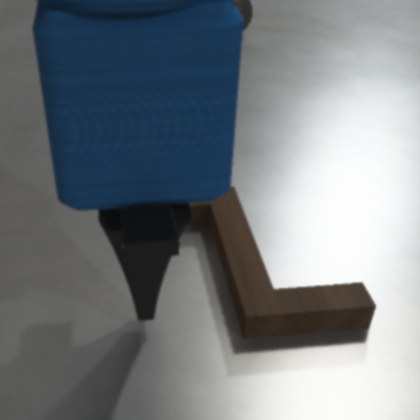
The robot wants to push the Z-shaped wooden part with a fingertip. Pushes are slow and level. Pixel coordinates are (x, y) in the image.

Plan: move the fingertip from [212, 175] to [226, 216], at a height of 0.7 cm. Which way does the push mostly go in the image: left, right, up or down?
down

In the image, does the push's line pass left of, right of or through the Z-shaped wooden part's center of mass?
Through it

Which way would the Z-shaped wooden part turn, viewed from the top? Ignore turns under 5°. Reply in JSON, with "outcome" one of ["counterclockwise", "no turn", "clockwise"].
{"outcome": "no turn"}
